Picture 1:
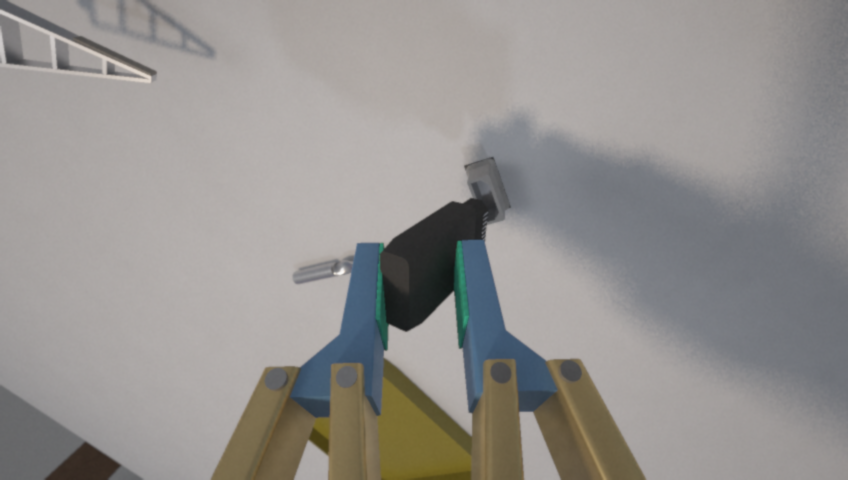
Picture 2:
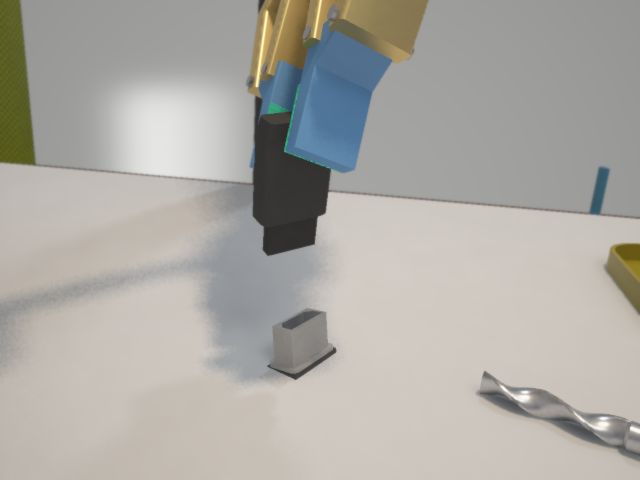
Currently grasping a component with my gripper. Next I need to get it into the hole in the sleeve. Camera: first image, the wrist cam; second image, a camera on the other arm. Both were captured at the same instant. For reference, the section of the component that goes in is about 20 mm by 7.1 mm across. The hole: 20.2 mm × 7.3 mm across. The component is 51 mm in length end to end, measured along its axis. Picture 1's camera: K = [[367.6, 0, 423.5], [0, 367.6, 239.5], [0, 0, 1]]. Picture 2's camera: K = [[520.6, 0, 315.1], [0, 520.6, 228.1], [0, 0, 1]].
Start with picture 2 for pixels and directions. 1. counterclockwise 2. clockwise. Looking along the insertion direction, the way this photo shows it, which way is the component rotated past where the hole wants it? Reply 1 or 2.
2
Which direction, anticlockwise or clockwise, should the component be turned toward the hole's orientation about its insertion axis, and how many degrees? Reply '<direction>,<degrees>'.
anticlockwise,23
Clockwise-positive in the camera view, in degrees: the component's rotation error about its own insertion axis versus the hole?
23°
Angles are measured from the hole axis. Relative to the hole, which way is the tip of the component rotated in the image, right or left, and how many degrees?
Left, 7 degrees
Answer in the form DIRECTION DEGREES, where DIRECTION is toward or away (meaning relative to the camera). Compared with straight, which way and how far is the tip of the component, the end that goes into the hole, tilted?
away 20
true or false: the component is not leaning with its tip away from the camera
false
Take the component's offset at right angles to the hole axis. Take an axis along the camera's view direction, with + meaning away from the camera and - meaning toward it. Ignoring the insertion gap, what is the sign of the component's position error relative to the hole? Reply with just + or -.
-
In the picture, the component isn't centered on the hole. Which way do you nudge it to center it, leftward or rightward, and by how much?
Rightward, 3 mm
